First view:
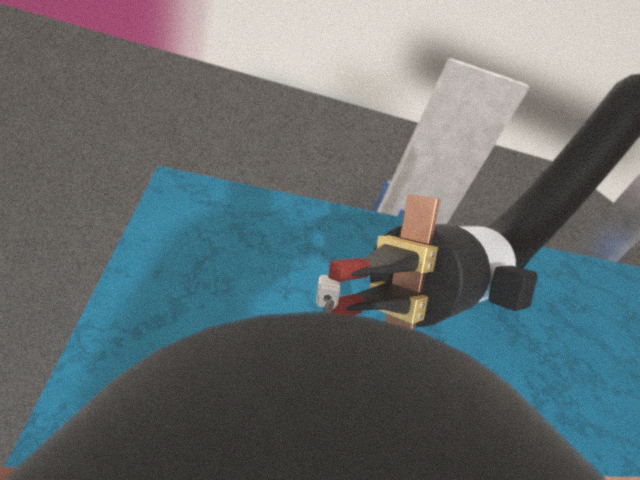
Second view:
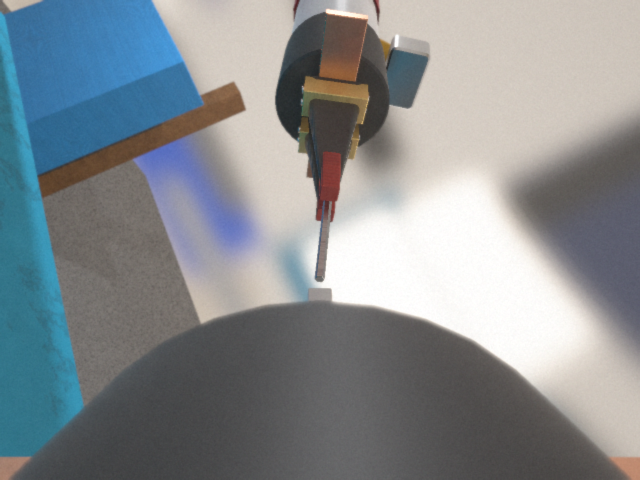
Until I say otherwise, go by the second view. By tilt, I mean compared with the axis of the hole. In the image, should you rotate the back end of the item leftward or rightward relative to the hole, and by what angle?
Leftward, 4°
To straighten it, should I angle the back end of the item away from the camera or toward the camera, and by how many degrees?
Toward the camera, 5 degrees
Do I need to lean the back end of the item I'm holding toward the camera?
Yes.
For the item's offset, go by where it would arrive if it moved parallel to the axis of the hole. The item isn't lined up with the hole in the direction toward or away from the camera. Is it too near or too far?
Too near
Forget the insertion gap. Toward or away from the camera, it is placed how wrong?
Too much toward the camera
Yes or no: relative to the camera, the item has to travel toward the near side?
No
